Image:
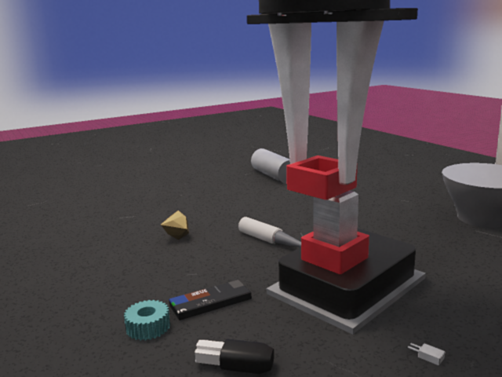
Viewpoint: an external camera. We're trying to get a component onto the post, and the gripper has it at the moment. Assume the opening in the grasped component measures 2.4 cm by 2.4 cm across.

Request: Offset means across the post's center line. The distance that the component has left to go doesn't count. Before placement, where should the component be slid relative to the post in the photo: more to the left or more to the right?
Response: It should be slid more to the right.
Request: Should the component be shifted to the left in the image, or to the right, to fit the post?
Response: It should be shifted to the right.
